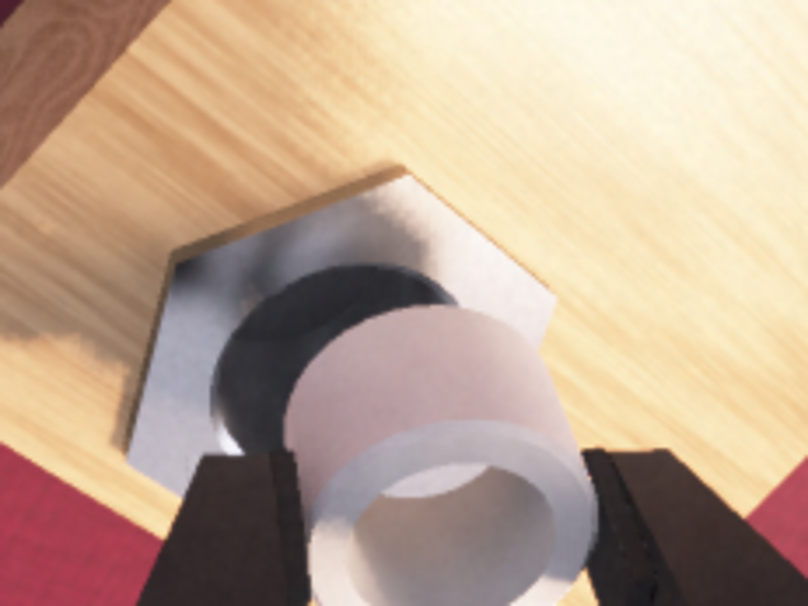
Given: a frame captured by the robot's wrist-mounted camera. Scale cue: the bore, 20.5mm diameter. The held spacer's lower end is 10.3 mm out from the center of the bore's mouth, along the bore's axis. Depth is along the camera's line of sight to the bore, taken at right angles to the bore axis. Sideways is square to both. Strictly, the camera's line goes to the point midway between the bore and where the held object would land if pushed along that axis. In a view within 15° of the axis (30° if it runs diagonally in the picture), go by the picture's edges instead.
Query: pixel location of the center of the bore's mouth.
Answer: (345, 382)

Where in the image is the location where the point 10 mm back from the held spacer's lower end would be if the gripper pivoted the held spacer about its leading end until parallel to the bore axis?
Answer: (465, 504)

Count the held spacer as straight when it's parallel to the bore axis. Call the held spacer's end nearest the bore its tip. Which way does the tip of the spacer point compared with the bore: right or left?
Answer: Right

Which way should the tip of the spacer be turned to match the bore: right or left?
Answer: Left

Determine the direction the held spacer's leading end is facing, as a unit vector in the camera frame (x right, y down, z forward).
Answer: [0.03, -0.35, 0.94]

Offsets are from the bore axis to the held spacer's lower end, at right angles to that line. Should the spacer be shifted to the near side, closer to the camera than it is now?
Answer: No

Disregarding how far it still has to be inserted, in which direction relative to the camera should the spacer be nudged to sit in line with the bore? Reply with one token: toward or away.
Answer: away

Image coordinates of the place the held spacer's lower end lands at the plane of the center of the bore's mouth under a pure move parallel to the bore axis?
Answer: (380, 348)

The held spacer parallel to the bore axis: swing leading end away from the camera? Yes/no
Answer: No

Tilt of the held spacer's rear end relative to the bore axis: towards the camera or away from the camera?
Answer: Towards

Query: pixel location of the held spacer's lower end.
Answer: (421, 422)

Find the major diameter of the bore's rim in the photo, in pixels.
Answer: 256 px

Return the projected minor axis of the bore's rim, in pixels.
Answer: 199 px

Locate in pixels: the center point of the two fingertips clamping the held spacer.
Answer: (434, 484)
